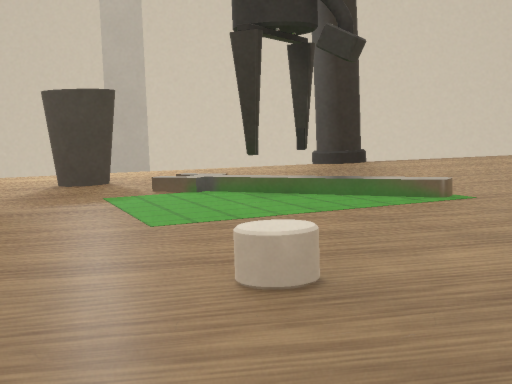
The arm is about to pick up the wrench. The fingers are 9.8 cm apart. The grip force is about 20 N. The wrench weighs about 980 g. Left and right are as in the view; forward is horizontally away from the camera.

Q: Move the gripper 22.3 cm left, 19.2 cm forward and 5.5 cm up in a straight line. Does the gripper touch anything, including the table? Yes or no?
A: Yes
